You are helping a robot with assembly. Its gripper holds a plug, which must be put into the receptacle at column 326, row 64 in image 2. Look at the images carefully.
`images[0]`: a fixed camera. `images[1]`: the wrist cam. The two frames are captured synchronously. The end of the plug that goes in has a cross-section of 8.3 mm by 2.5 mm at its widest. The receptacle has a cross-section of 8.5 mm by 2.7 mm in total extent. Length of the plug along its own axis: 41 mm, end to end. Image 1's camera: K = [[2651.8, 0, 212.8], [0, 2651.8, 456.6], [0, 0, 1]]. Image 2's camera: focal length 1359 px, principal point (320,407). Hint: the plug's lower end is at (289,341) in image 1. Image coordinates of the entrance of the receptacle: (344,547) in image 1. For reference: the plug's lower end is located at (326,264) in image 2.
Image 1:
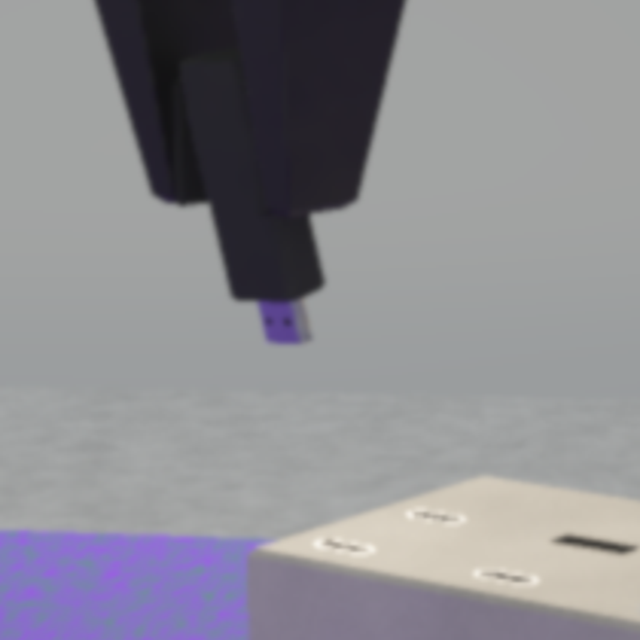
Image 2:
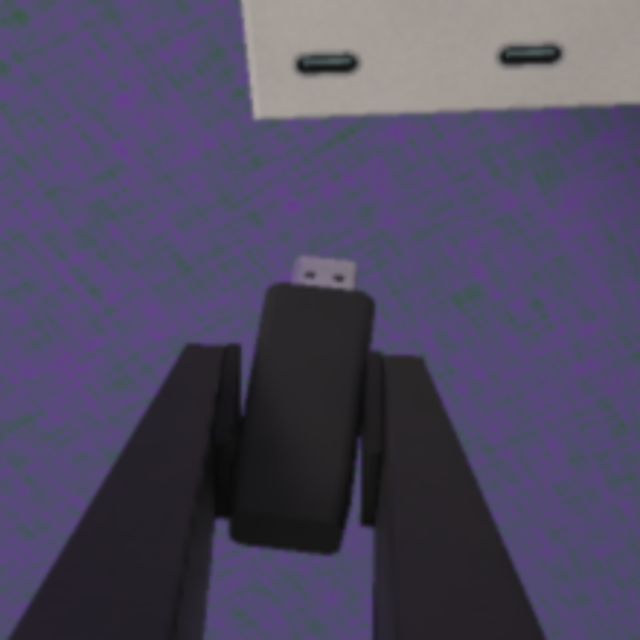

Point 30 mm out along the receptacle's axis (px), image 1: (341,341)
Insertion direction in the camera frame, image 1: [0.02, 0.98, 0.22]
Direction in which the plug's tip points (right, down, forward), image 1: [0.23, 0.93, 0.29]
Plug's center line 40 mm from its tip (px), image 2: (285,530)
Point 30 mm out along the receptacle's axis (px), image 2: (319,178)
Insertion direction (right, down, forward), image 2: [0.03, -0.66, 0.75]
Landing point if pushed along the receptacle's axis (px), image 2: (333,137)
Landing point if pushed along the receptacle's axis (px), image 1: (294,564)

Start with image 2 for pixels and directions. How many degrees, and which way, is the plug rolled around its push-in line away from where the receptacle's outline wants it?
6° clockwise.

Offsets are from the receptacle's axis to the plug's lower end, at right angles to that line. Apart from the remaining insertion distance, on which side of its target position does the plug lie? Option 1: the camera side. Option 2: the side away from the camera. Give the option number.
2

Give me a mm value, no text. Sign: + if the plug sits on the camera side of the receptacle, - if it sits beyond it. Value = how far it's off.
-11.5

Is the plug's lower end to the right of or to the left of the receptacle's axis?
Right

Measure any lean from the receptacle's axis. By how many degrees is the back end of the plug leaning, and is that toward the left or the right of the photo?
4°, toward the left.

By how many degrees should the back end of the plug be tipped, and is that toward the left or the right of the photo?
4°, toward the right.

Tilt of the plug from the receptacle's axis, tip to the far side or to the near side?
Near side

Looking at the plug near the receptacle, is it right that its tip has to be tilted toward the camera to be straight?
No
